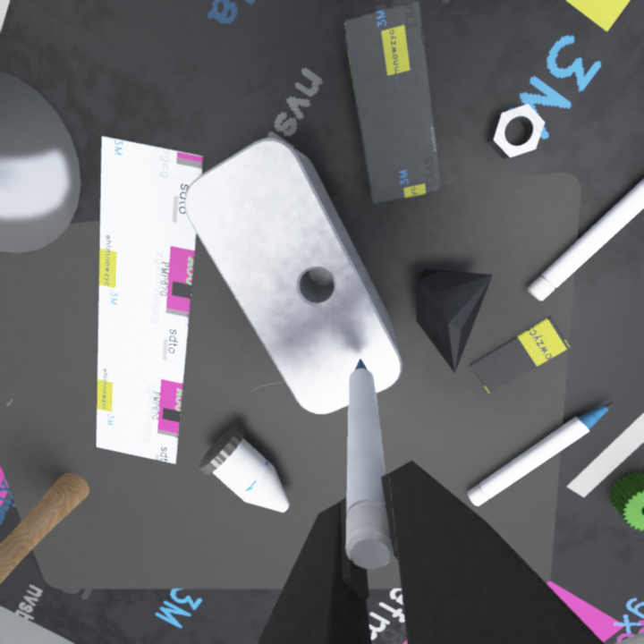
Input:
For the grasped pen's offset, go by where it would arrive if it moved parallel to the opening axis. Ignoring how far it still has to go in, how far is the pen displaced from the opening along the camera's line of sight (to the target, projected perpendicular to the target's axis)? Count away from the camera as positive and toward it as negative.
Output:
+27.4 mm
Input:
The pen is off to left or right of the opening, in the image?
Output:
Right
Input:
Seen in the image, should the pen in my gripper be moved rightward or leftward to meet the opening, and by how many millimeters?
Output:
Leftward, 22.2 mm
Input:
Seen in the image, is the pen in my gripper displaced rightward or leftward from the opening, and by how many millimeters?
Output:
Rightward, 22.2 mm
